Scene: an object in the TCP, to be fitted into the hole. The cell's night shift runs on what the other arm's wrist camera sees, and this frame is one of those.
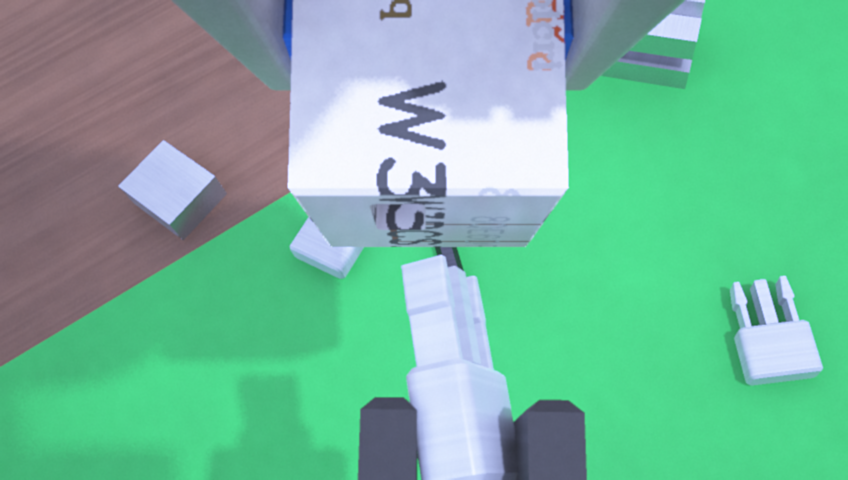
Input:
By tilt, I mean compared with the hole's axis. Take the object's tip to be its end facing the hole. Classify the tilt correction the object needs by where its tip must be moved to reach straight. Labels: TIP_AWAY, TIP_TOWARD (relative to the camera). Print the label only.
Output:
TIP_TOWARD

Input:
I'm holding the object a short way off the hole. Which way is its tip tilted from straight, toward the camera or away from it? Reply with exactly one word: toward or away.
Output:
away

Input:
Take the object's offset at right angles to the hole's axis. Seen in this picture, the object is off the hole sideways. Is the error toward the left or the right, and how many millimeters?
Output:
Toward the right, 6.7 mm

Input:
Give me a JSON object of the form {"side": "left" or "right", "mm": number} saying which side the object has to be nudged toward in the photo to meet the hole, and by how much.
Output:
{"side": "left", "mm": 6.7}

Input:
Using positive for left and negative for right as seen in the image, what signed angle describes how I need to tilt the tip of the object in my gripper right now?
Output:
-9°

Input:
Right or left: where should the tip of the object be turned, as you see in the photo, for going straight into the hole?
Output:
right

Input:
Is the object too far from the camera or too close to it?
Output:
Too far from the camera, by 11.2 mm.
